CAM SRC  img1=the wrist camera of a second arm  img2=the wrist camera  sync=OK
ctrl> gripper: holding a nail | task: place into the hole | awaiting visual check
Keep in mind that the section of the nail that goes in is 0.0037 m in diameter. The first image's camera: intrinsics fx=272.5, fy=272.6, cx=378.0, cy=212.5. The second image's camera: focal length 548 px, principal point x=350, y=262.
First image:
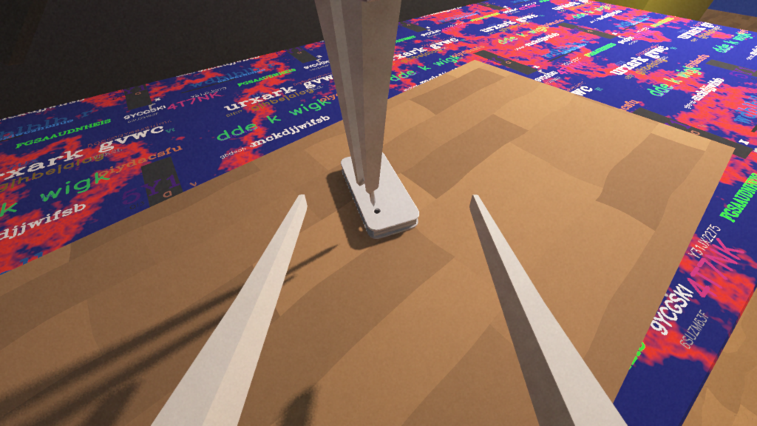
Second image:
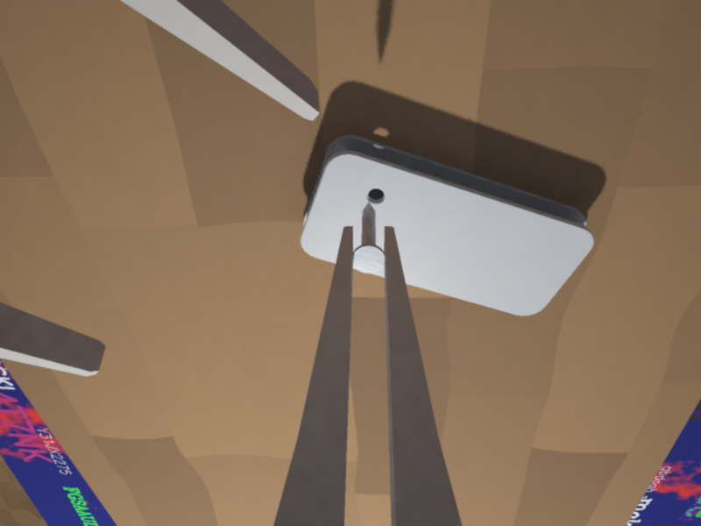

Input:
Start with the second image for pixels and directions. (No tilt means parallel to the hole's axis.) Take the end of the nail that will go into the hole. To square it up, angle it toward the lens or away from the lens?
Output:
Toward the lens
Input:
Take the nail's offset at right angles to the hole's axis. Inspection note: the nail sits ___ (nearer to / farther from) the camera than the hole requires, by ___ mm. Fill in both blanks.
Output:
Nearer to, 4 mm
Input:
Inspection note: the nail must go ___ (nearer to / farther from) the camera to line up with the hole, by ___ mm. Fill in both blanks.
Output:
Farther from, 4 mm
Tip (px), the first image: x=373, y=206
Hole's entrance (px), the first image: x=376, y=210
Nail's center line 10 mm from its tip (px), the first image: x=372, y=197
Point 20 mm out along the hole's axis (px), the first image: x=376, y=192
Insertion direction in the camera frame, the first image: [0.02, 0.65, 0.76]
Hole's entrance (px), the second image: x=376, y=196
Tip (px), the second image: x=368, y=202
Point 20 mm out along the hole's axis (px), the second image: x=375, y=236
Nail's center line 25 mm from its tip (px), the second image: x=368, y=252
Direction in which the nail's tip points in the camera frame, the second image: [0.03, -0.58, 0.81]
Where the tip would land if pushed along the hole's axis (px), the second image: x=369, y=184
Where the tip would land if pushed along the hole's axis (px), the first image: x=374, y=215
